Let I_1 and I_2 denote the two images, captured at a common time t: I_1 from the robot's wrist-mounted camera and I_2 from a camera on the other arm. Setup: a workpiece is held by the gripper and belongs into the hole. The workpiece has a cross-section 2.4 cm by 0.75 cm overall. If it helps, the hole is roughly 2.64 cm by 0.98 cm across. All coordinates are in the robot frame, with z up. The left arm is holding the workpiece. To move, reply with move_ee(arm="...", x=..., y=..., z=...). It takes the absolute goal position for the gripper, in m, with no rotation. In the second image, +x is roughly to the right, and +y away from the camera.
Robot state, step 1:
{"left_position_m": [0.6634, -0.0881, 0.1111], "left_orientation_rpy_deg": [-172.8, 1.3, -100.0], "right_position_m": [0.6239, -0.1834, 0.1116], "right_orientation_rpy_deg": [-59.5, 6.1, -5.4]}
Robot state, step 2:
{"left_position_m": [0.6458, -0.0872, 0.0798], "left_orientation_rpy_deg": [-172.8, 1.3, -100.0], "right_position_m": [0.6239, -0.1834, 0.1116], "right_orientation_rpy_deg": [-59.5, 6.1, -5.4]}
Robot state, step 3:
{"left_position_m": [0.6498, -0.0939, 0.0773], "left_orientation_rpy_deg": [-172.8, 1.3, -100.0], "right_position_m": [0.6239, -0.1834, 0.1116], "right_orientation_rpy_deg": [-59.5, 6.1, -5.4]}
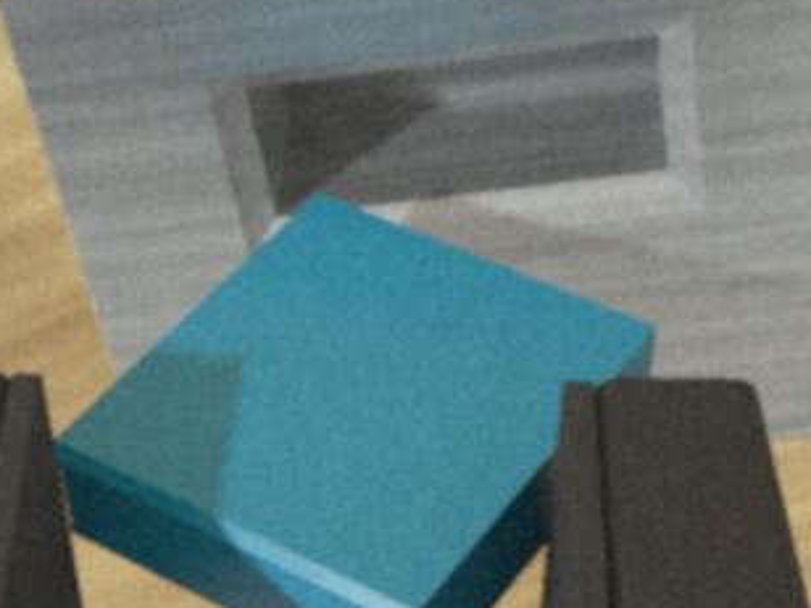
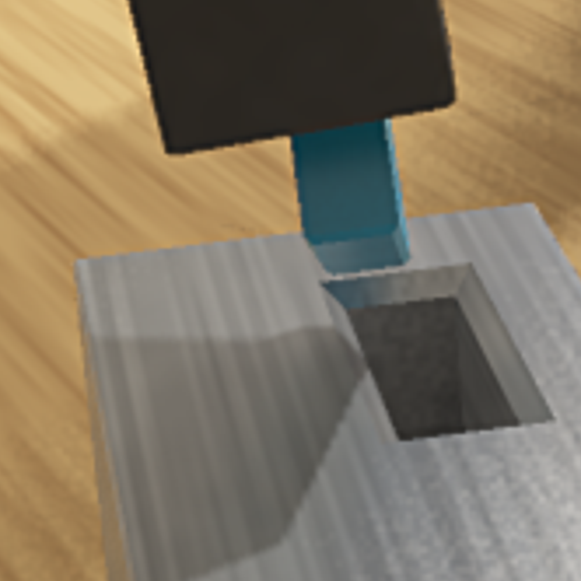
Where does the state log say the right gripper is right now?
[0.6239, -0.1834, 0.1116]
